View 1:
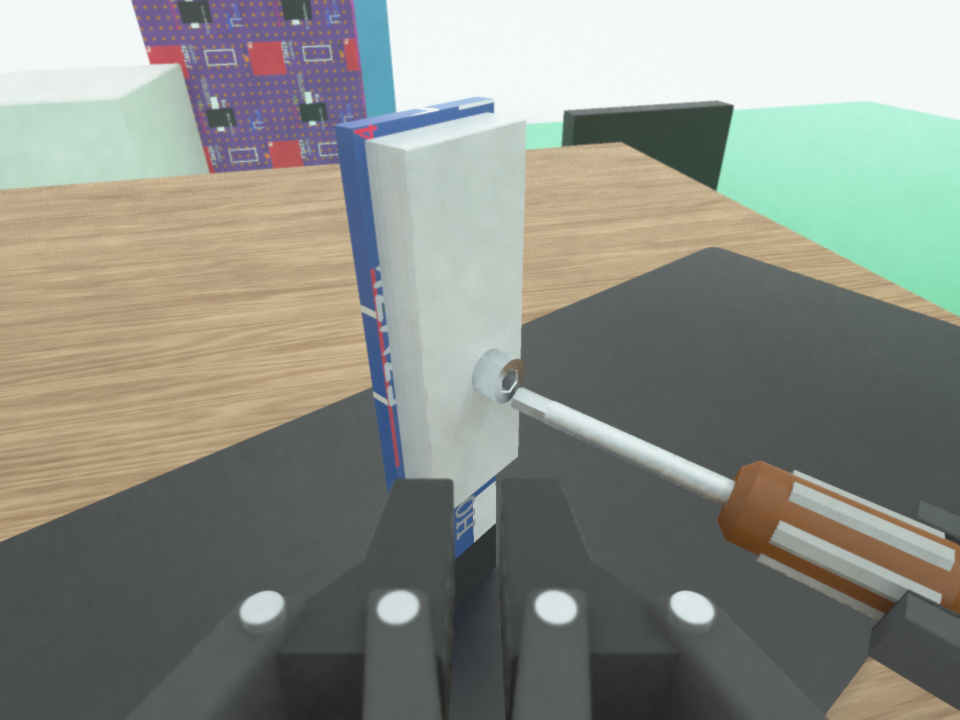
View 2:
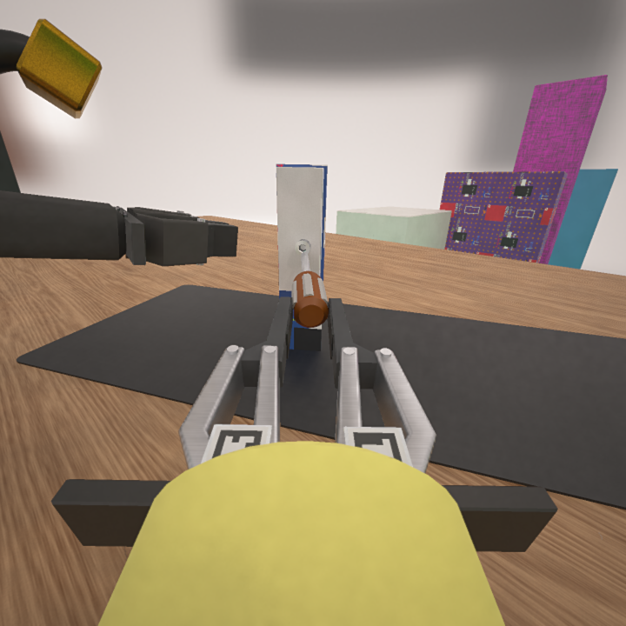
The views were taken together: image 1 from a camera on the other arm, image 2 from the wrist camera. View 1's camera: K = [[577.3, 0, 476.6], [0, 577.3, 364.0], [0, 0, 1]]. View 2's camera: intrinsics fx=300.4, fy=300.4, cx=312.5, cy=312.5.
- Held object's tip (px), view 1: [515, 396]
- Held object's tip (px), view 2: [304, 255]
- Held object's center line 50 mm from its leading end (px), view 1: [702, 481]
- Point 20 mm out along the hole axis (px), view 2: [298, 253]
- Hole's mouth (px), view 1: [509, 381]
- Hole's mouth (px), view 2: [302, 248]
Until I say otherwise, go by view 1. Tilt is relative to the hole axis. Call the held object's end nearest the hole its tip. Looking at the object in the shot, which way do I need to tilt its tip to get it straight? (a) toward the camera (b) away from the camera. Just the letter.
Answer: b
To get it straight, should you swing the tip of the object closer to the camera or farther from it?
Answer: farther
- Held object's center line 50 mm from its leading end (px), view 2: [307, 279]
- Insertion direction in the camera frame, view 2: [0.11, -0.39, 0.92]
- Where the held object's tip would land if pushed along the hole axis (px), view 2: [304, 255]
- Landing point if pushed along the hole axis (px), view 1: [513, 395]
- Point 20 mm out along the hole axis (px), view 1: [574, 412]
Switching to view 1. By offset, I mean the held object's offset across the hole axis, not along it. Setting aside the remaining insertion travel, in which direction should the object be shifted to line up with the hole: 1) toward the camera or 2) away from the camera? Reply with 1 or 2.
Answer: 1
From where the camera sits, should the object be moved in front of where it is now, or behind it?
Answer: in front
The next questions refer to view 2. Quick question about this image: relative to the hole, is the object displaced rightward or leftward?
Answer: It's displaced rightward.
